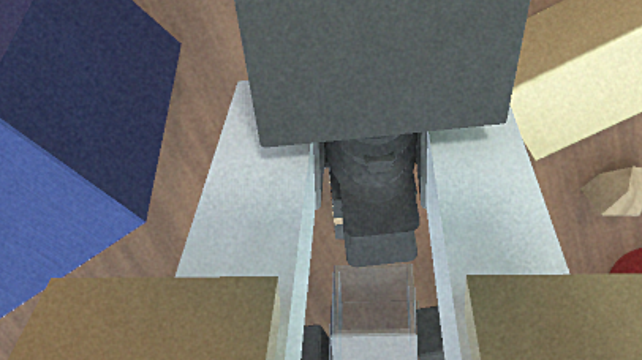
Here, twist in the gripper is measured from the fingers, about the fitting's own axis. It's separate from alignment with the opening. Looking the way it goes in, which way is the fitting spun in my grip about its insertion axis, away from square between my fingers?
Counterclockwise
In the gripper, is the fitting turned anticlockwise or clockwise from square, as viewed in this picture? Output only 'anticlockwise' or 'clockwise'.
anticlockwise
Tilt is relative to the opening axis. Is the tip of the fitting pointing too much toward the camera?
No
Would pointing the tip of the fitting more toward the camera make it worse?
No
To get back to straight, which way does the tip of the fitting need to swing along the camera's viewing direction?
Toward the camera
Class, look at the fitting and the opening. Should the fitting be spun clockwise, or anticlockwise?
clockwise
